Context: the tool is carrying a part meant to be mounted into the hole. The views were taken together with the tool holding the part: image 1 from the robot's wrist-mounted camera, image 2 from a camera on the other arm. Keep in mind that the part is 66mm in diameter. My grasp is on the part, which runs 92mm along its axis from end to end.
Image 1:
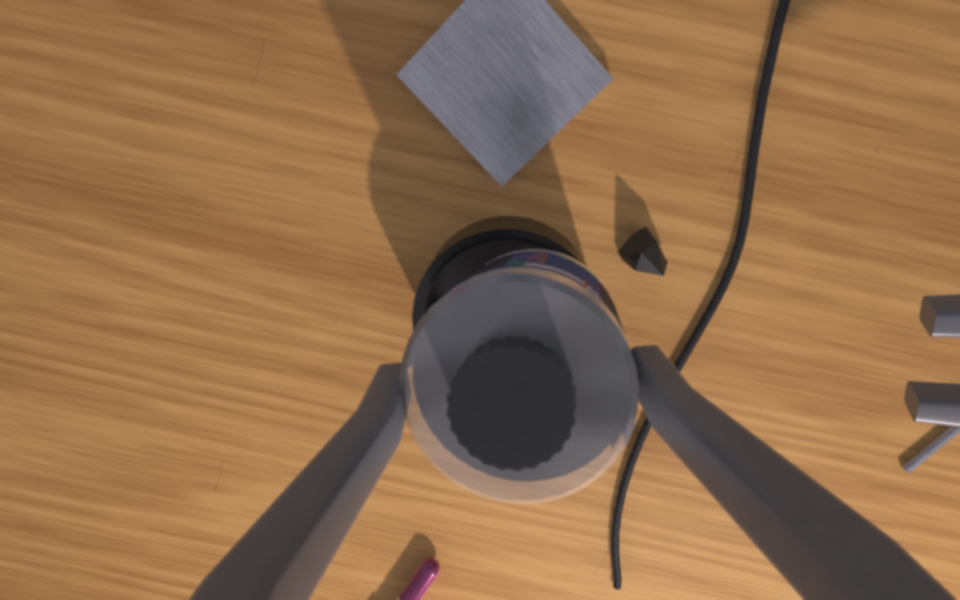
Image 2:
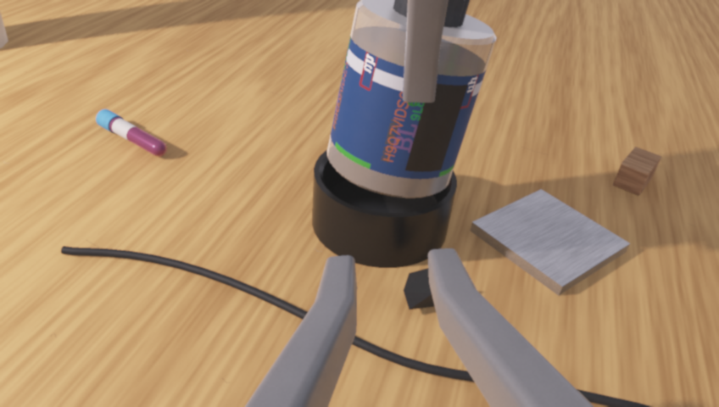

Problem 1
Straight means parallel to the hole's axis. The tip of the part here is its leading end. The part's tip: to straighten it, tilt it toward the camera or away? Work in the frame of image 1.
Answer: Toward, by 7°.

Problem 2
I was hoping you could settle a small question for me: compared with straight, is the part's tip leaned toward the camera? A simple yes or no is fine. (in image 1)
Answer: No

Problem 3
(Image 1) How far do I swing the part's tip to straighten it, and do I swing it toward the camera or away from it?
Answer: 7°, toward the camera

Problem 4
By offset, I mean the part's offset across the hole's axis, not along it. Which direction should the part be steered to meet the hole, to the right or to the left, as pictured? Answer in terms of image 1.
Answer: It should be steered to the left.

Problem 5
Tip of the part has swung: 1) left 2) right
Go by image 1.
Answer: 2
